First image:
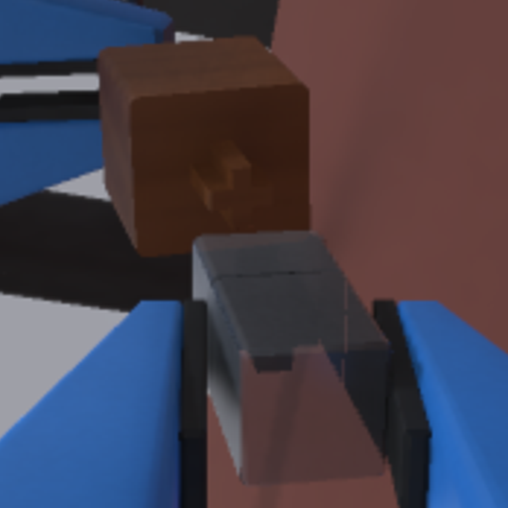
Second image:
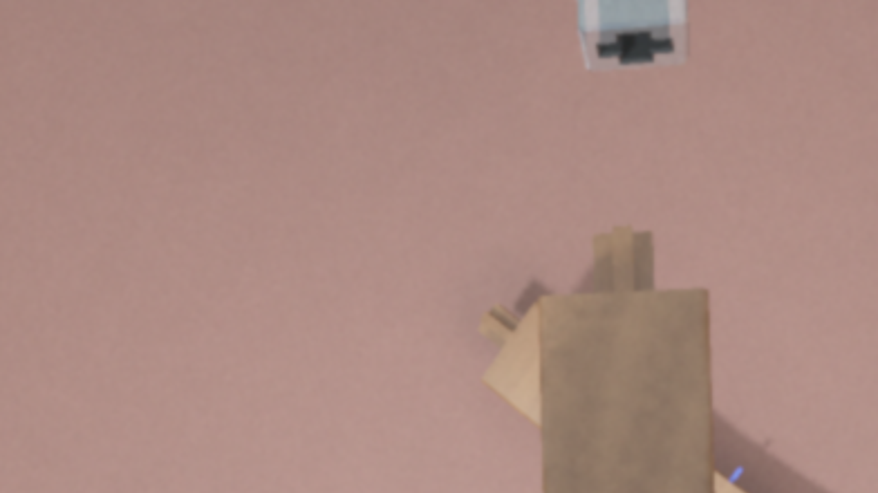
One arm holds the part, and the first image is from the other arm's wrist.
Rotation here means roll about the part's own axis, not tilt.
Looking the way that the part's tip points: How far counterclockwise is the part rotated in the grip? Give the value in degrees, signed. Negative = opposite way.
+4

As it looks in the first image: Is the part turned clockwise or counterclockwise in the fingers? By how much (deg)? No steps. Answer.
4° clockwise

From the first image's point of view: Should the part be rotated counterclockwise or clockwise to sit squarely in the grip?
counterclockwise
